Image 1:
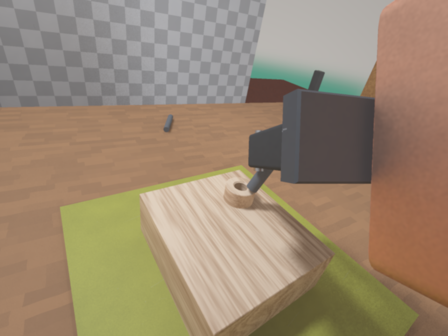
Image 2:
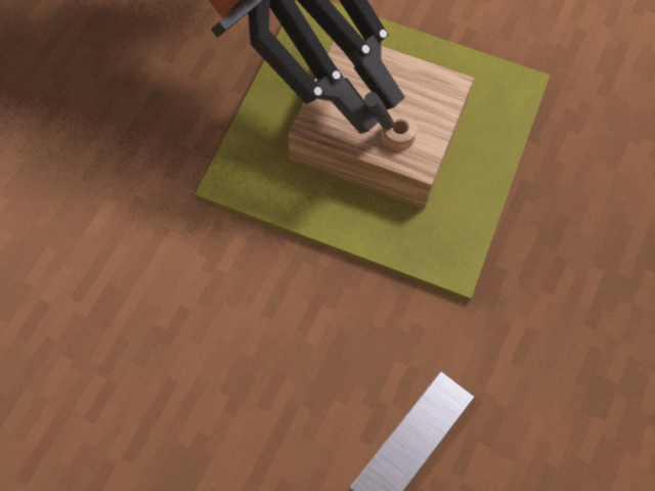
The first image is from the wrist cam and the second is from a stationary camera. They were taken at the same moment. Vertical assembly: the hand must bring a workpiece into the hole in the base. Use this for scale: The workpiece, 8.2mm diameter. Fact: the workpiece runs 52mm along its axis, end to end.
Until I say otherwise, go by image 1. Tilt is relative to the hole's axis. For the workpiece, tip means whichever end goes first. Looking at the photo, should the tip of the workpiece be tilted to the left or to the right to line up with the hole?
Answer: To the right.

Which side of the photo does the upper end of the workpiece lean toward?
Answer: The right.

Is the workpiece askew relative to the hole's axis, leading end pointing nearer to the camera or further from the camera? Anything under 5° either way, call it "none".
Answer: Nearer

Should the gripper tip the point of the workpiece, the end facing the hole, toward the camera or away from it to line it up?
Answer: Away from it

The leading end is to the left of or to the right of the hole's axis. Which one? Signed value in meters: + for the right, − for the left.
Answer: +0.0074

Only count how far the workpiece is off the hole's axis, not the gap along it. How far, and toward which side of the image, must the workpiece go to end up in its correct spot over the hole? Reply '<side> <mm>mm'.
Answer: left 7.4mm

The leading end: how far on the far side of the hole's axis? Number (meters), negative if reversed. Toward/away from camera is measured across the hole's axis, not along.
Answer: -0.0035

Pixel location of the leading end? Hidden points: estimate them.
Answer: [251, 188]

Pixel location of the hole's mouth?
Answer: [241, 185]

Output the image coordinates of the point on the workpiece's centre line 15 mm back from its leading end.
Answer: [264, 171]

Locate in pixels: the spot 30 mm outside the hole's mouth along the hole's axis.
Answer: [250, 147]

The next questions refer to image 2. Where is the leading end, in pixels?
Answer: [387, 123]

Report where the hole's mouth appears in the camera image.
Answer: [400, 126]

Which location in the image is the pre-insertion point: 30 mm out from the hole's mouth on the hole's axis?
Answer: [405, 99]

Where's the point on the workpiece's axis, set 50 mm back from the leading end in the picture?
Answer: [372, 100]

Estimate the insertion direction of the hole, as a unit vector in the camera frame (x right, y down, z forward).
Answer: [-0.02, 0.40, 0.92]

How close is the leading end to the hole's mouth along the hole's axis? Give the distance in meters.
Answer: 0.0025 m

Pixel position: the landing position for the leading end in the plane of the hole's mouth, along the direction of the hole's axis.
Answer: [387, 125]

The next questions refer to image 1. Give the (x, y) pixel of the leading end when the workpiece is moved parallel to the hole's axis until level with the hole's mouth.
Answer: [250, 191]

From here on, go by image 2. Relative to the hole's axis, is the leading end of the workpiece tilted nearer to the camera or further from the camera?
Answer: Further

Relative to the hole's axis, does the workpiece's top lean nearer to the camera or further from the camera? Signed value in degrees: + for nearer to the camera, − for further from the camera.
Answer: +18
